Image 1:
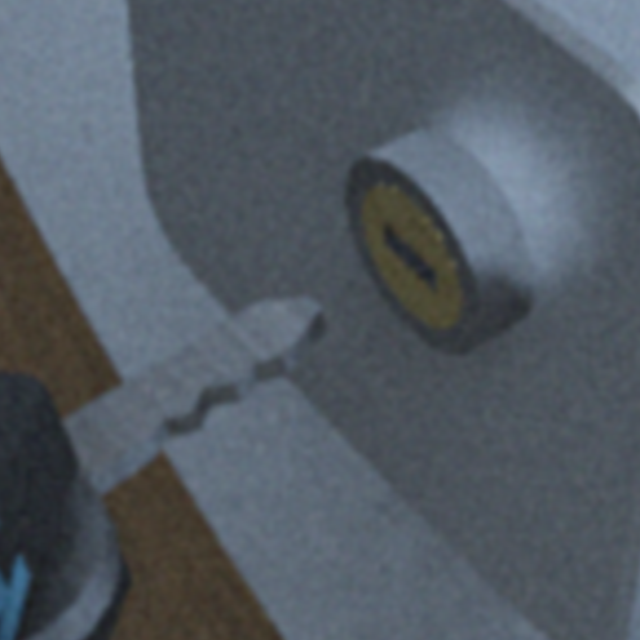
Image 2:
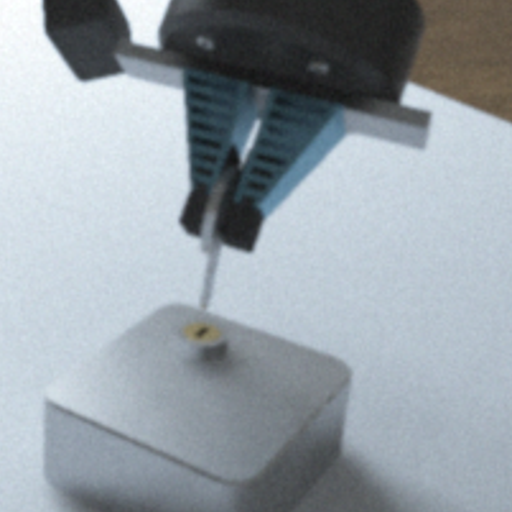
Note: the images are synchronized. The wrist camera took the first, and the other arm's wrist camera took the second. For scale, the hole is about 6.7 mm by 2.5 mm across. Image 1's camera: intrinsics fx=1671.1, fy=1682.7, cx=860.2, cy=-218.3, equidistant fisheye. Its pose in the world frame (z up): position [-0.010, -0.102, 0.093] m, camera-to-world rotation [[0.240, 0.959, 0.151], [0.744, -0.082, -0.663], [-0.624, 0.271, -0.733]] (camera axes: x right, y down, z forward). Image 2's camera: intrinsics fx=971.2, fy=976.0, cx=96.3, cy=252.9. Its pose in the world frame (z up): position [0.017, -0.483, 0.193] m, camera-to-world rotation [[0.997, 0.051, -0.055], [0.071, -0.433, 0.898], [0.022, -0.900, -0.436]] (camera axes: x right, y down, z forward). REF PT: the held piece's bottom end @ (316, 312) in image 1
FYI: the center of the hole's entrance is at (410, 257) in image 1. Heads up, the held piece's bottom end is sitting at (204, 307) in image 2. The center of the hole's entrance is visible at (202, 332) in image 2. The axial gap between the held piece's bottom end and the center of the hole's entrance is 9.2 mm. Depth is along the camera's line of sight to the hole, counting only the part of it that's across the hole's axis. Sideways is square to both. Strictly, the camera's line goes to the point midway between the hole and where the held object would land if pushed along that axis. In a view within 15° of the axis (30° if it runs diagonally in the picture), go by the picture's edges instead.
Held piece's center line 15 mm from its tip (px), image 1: (151, 414)
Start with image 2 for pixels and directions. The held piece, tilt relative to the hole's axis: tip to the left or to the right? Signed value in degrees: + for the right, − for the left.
-5
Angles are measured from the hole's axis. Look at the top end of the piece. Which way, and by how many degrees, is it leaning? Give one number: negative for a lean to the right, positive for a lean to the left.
-5°
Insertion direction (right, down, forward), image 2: [-0.02, 0.90, 0.44]
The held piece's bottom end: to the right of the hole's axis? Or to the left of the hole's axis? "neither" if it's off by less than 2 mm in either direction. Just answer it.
neither
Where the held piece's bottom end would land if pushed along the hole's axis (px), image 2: (202, 332)
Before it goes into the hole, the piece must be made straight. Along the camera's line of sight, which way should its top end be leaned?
Away from the camera
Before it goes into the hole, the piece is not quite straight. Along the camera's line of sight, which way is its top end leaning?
Toward the camera
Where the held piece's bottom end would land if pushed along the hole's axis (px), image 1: (411, 259)
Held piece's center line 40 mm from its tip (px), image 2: (225, 193)
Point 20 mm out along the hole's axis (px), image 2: (206, 276)
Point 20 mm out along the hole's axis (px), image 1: (196, 374)
